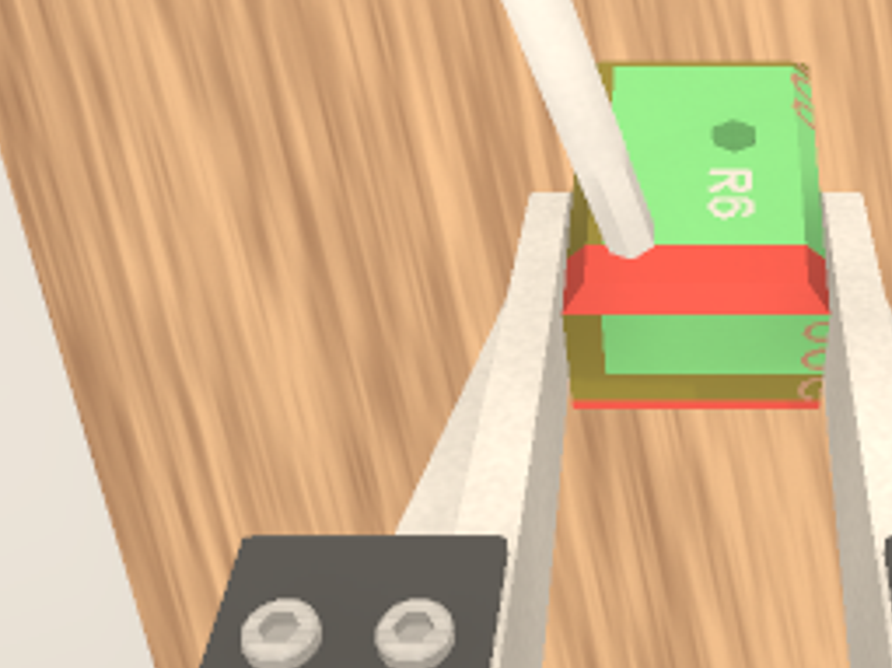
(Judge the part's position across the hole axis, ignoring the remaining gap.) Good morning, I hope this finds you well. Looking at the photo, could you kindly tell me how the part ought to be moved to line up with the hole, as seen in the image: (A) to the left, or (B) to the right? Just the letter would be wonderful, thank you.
B
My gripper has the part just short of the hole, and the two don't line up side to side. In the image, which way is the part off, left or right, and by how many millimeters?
Left, 8.8 mm
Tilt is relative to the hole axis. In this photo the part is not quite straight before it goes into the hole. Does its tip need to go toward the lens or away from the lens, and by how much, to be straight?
Toward the lens, 4°
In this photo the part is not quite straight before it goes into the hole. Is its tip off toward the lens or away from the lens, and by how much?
Away from the lens, 4°
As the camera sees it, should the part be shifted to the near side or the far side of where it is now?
the far side
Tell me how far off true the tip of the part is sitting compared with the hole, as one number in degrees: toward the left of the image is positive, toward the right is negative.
-12°
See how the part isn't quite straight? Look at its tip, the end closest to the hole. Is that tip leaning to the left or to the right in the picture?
Right
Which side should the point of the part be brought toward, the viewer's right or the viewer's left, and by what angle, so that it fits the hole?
The viewer's left, 12°
